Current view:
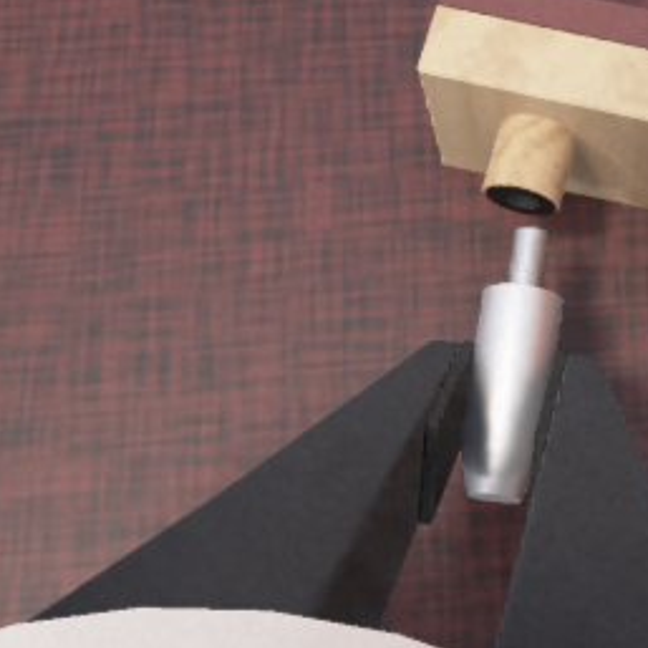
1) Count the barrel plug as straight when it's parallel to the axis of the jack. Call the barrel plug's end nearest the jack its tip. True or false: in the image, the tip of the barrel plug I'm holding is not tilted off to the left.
False
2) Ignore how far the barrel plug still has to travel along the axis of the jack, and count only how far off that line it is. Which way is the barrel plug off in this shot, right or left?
It's off to the right.
